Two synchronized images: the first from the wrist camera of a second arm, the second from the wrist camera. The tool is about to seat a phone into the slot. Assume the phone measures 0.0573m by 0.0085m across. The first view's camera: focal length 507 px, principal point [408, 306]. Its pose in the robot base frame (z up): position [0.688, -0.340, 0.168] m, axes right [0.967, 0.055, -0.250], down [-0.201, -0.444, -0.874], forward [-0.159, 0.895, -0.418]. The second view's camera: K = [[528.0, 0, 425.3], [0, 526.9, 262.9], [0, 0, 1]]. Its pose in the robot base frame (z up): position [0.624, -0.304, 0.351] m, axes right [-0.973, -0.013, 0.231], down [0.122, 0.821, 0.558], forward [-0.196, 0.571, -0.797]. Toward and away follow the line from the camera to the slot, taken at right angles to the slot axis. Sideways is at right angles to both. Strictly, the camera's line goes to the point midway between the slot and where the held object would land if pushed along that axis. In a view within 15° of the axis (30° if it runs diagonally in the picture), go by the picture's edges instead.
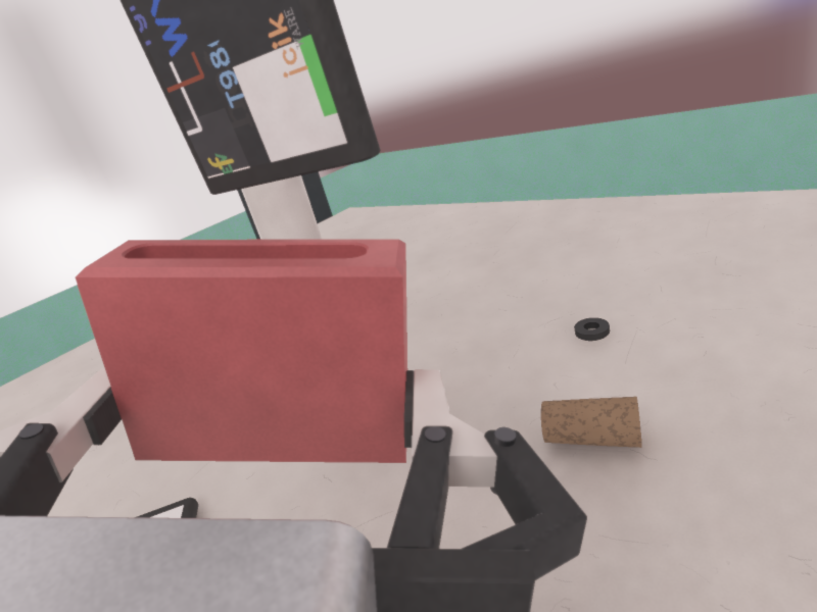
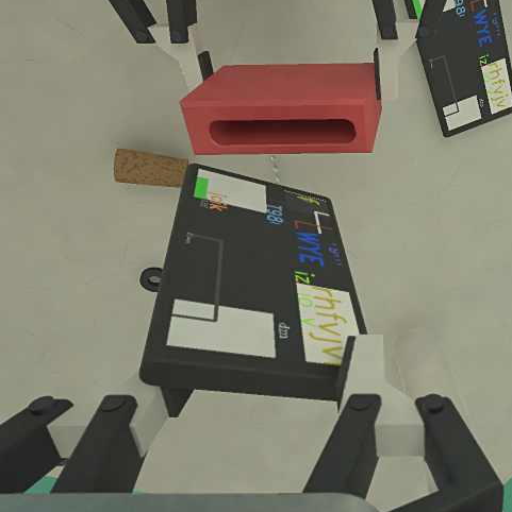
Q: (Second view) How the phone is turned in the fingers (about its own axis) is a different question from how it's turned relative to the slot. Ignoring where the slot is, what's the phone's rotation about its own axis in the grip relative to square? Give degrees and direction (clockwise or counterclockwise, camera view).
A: 25° clockwise
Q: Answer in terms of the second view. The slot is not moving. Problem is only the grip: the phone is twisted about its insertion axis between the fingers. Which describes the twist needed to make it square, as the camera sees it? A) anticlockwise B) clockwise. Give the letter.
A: A
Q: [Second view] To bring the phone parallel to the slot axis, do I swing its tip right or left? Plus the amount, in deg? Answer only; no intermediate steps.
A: 13° right
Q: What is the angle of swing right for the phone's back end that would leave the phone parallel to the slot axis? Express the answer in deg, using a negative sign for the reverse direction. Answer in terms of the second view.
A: -13
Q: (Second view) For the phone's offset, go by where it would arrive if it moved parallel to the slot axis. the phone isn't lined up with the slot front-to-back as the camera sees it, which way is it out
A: back, away from the camera
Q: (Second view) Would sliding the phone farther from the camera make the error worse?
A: Yes
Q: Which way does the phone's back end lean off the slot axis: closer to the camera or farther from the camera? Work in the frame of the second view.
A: closer
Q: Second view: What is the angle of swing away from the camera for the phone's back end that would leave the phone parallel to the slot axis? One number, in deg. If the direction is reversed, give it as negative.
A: +10
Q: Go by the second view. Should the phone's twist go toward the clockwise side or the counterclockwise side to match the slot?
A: counterclockwise
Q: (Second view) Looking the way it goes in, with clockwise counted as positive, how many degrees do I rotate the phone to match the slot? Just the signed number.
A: -25
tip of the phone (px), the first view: [288, 175]
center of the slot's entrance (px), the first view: [246, 250]
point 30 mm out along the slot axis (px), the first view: [225, 121]
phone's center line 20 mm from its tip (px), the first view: [257, 98]
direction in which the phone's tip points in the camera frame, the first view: [0.29, 0.86, 0.42]
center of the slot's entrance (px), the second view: [282, 132]
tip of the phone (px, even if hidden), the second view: [262, 189]
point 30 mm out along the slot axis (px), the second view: [262, 163]
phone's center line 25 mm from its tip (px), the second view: [263, 219]
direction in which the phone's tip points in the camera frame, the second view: [-0.27, -0.55, 0.79]
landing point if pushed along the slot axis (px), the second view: [271, 174]
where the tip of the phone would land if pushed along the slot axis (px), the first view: [294, 227]
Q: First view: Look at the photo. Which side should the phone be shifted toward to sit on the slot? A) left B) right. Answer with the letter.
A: A
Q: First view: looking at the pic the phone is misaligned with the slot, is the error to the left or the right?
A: to the right
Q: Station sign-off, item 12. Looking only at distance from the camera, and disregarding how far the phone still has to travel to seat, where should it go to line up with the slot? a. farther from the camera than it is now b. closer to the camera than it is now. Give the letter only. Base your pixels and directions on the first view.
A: b
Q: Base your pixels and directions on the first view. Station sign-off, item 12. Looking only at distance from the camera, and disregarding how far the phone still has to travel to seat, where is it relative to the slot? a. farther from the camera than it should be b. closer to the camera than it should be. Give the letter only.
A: a
